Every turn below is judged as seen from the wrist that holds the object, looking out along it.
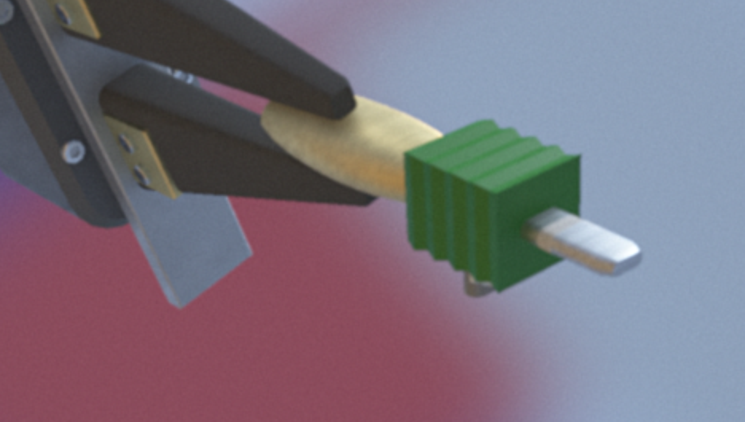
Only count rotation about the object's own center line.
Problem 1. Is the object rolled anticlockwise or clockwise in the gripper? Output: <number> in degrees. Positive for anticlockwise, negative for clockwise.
15.3
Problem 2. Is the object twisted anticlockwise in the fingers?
yes
